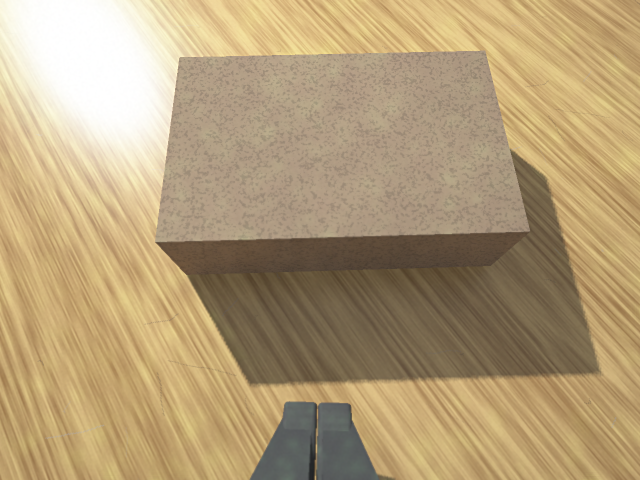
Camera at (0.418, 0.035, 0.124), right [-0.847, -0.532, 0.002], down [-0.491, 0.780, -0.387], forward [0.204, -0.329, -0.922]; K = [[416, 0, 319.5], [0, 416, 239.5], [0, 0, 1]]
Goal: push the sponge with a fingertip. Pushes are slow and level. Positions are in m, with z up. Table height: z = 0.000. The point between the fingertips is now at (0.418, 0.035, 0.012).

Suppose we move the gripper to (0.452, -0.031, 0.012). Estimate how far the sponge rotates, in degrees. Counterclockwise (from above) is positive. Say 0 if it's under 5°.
0

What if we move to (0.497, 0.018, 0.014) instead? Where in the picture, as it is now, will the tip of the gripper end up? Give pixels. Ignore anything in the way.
(125, 208)
